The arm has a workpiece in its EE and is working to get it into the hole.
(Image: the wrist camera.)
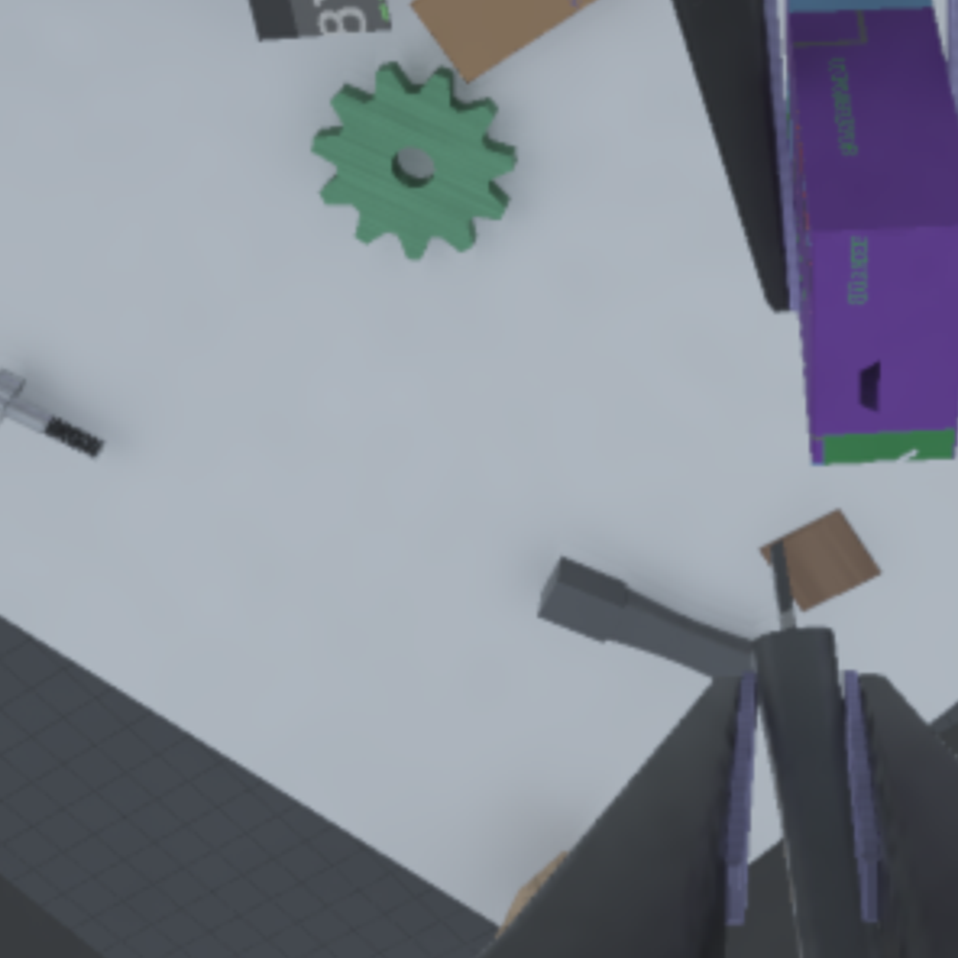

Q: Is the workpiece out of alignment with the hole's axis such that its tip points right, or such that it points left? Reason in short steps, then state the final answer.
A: Tip at [776, 556]
30 mm back along its center line: [820, 830]
If it were straight, that would be at [792, 815]
The difference has a component of 24.7 px right
At about 10.7 px/mm, that's 24.7 / 10.7 = 2.3 mm
Its back end leans asin(2.3 / 30) = 4° that way, so its tip points left
Answer: Left
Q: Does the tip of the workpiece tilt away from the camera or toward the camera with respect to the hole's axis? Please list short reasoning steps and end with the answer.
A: If it were straight, the workpiece would be seen about 53° from end-on
It's seen about 61° from end-on
Its back end leans 61 - 53 = 8° away from the camera, so its tip points toward the camera
Answer: Toward
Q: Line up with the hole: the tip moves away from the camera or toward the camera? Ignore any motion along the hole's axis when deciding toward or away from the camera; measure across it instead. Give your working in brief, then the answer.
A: Tip at [776, 556], hole at [869, 387]
Gap along the axis ≈ 17.3 mm
Pushed straight in, it lands at [769, 434]
Its miss has a component of 37.8 px away from the camera
Scale that way ≈ 6.07 px/mm
Offset = 37.8 / 6.07 = 6.2 mm
Answer: Toward
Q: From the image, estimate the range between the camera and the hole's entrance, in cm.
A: 16.5 cm
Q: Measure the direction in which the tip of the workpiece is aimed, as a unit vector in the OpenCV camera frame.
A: [-0.15, -0.82, 0.56]
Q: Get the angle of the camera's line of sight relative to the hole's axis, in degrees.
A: 47°
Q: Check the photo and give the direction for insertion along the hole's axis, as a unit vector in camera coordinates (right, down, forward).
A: [-0.06, -0.74, 0.67]
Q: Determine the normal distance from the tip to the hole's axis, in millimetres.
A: 13.2 mm
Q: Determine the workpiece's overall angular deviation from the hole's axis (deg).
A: 9°
